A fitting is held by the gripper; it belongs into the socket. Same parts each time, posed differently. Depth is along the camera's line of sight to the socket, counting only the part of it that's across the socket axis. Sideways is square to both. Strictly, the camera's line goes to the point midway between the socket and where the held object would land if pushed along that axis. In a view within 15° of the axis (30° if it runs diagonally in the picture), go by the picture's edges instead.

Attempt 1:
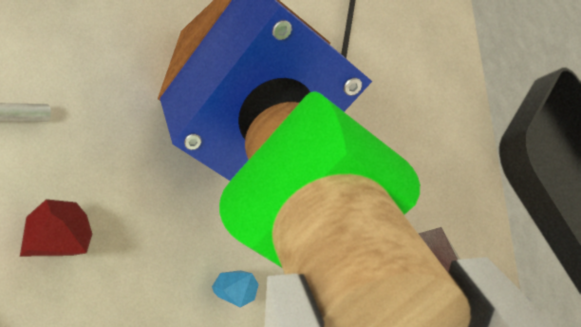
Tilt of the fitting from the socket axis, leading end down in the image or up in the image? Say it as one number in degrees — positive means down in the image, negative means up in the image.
0

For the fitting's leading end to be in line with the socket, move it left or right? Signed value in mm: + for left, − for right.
-0.2

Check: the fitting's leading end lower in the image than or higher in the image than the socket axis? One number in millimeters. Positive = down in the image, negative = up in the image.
+3.6

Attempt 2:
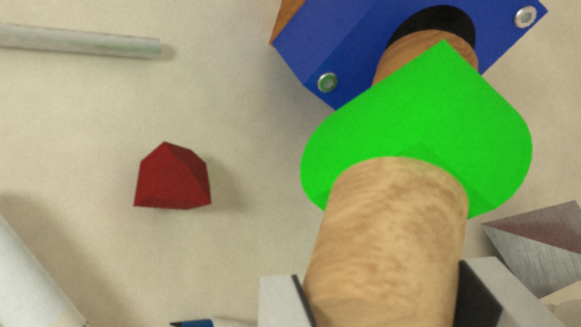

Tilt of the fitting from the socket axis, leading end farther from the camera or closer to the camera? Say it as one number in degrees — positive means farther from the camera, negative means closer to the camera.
+12

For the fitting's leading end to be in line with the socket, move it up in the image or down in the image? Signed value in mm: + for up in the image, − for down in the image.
+4.1

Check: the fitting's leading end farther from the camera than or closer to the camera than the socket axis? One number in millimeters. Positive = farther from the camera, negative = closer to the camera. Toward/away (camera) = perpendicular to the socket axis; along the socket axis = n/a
-1.1

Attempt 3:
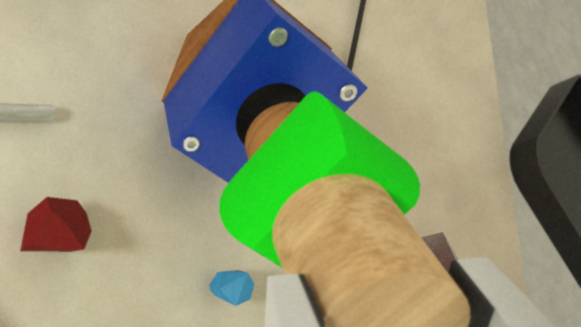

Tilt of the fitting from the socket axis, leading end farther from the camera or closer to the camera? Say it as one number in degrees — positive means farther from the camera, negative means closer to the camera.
0

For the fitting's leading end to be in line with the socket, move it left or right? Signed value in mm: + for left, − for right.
0.0

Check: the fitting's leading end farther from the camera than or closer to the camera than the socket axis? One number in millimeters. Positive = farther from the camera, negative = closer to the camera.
0.0

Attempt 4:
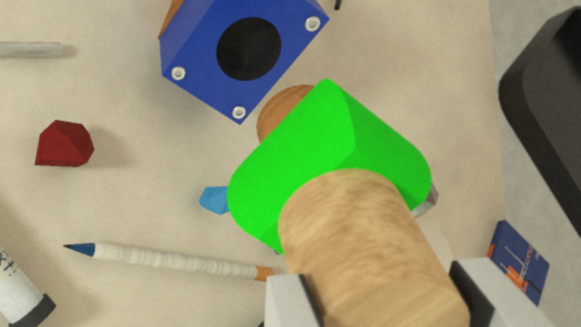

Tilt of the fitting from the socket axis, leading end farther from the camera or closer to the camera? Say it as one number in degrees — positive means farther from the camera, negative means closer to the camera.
0

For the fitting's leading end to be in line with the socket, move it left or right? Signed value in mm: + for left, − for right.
+6.8

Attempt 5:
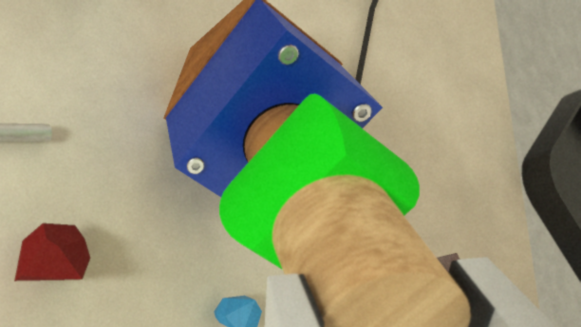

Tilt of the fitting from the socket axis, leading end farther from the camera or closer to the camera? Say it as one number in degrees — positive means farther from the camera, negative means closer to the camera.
0

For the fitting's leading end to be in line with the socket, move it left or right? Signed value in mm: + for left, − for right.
+0.2

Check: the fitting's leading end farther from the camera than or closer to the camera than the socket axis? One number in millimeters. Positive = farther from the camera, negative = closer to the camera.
-0.2

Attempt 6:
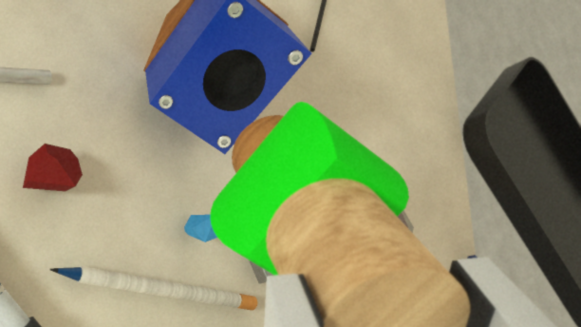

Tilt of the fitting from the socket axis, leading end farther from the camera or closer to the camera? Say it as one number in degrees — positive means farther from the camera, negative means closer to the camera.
+1

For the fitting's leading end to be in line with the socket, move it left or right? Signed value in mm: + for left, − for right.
+0.5

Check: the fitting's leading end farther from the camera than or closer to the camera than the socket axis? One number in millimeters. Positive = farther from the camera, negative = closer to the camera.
+2.5

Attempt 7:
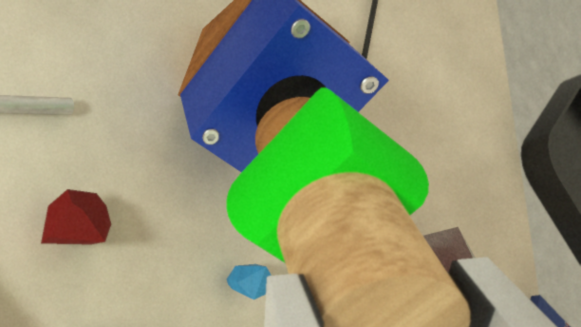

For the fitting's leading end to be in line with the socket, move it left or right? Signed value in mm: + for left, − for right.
-3.6

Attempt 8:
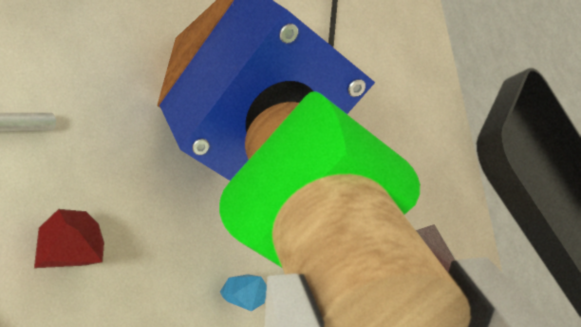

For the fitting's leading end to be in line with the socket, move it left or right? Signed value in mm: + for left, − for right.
-4.4
